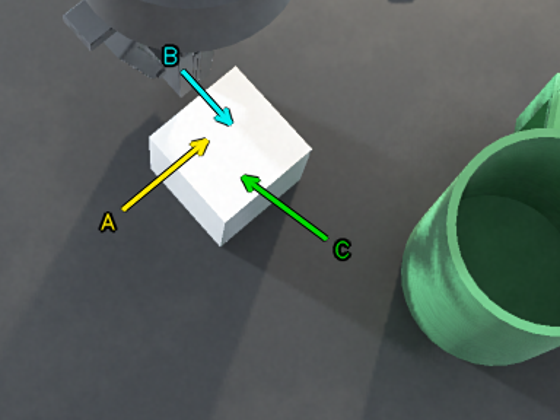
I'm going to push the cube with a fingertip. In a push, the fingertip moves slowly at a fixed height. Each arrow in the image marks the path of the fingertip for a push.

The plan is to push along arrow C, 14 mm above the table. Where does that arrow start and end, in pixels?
From (325, 238) to (244, 178)

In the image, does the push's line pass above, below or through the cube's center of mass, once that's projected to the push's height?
Through it

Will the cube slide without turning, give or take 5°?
Yes
